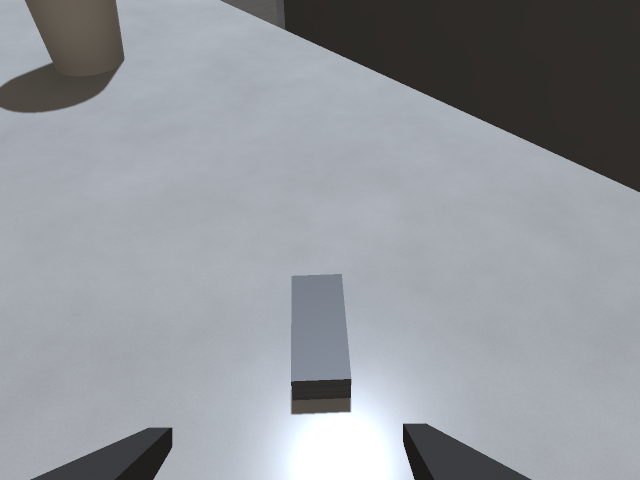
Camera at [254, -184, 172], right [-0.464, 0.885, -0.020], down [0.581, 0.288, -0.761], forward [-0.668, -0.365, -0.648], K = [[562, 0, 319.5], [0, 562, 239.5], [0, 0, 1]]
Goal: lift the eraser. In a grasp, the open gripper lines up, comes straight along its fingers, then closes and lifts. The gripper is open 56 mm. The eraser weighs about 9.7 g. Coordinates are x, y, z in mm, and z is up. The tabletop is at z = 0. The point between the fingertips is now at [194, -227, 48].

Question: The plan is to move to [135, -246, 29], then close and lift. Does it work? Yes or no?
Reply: No
